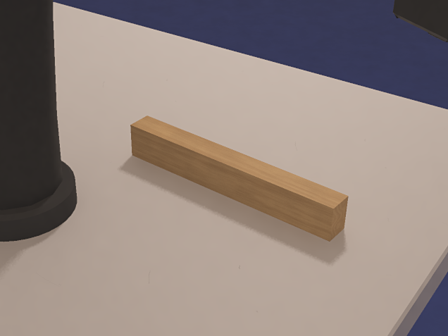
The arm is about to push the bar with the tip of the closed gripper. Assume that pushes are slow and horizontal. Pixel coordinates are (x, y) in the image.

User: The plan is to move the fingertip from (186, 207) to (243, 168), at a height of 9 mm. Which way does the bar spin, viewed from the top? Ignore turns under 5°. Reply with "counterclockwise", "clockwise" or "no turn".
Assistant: clockwise
